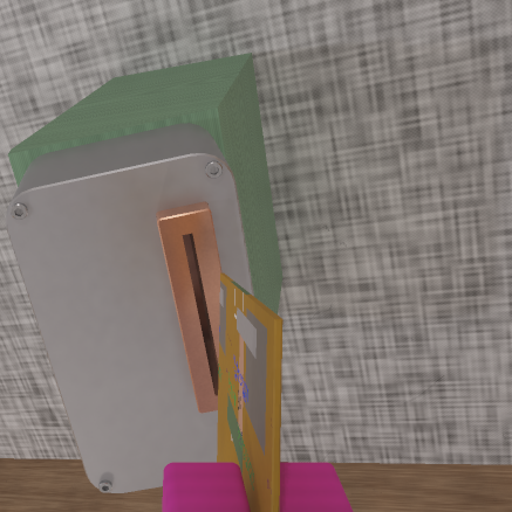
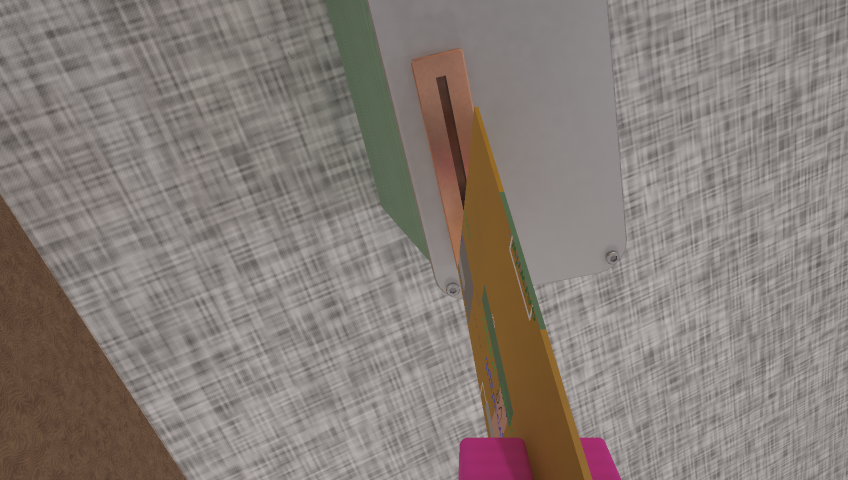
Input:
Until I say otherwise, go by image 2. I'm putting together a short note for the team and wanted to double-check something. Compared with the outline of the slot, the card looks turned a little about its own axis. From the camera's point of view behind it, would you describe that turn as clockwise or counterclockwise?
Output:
Clockwise
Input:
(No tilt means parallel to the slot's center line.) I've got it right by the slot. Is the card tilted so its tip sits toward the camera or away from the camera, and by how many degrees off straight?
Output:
Tip toward the camera, 23.9°
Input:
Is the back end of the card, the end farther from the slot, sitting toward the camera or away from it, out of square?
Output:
Away from it
